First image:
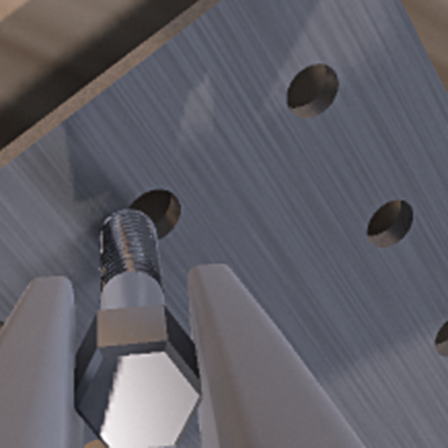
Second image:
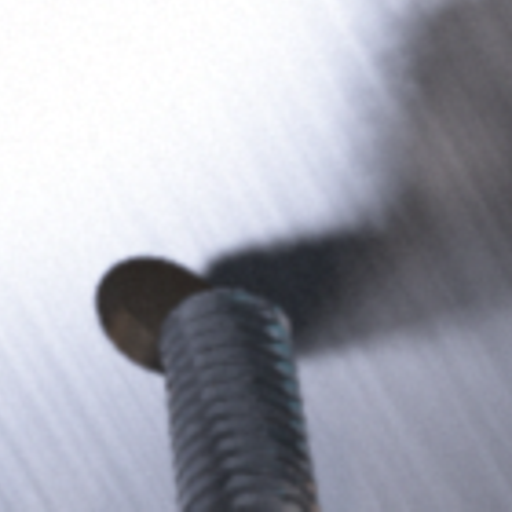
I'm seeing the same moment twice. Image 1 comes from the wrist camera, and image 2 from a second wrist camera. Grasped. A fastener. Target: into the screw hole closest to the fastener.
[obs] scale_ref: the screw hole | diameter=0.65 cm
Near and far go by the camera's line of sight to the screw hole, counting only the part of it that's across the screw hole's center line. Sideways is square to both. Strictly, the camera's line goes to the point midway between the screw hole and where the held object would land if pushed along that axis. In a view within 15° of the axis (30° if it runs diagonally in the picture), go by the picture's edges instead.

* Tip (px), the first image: (128,234)
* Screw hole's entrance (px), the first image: (152,216)
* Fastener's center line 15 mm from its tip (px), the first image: (133,312)
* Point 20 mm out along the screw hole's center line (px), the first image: (242,336)
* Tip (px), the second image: (225,336)
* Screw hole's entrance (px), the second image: (161,316)
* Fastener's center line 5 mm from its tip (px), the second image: (237,426)
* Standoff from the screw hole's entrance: 1.2 mm
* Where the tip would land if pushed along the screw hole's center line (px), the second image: (232,320)
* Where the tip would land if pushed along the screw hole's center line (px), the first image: (124,228)
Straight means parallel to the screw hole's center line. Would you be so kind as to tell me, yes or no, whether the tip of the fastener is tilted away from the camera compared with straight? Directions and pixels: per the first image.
Yes
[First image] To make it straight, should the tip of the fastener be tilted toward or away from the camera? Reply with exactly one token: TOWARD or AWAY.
TOWARD
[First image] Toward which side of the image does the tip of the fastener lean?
Right
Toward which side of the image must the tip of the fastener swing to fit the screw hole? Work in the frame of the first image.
Left
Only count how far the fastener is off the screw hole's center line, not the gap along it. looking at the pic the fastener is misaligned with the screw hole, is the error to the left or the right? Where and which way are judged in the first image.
to the left
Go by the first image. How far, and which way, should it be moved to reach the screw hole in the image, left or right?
3.2 mm right
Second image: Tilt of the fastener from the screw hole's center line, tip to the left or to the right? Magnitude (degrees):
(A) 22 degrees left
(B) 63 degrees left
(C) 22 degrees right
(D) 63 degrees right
A
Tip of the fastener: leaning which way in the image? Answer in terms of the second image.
Left
